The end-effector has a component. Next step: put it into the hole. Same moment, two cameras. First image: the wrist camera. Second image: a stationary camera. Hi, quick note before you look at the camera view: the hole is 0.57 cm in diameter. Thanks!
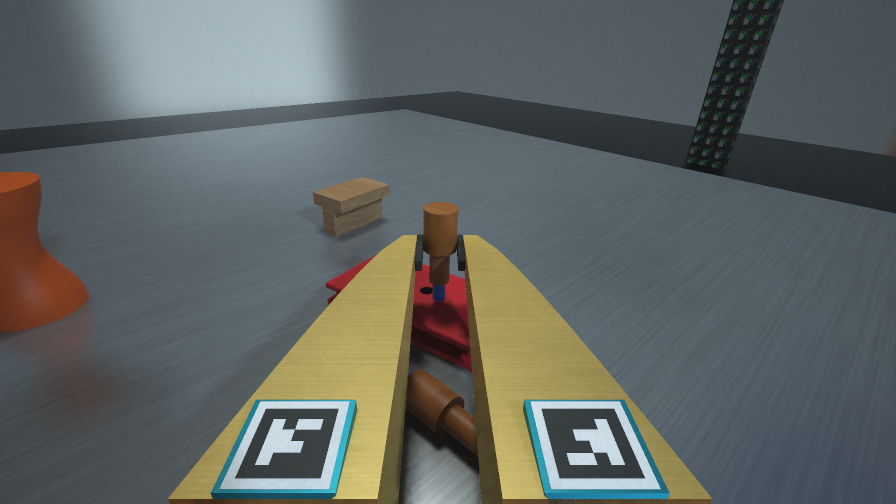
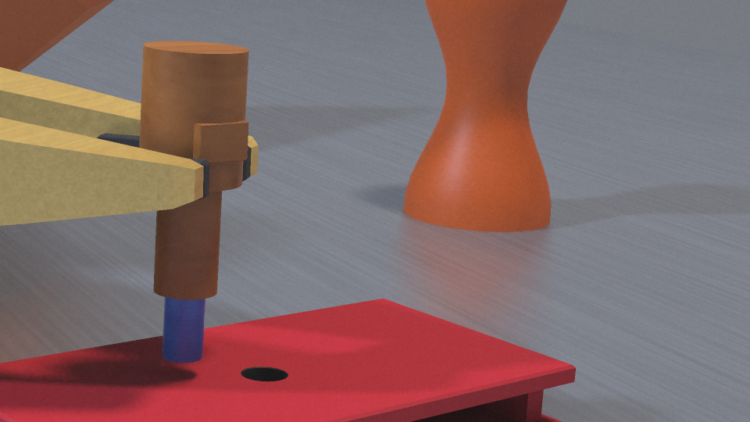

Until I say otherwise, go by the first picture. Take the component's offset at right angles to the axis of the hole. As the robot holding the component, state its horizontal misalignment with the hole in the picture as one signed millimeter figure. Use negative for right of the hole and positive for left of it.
-4.8 mm
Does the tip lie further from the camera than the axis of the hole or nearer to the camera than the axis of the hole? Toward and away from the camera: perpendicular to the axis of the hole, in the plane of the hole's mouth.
nearer
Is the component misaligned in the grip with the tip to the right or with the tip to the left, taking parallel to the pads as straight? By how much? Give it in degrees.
left, 1 degree
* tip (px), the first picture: (438, 298)
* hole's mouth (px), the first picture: (426, 290)
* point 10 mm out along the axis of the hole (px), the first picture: (427, 269)
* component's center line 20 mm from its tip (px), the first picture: (439, 253)
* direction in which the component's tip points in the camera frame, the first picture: [-0.02, 0.89, 0.46]
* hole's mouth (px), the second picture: (264, 374)
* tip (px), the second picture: (182, 357)
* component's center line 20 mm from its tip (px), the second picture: (189, 197)
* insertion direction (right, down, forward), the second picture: [-0.07, 0.98, 0.21]
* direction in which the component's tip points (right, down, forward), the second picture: [-0.07, 0.98, 0.21]
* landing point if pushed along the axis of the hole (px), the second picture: (181, 374)
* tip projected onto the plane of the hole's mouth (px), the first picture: (438, 303)
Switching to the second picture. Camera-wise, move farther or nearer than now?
Farther
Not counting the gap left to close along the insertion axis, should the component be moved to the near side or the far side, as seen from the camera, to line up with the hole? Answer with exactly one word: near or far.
far
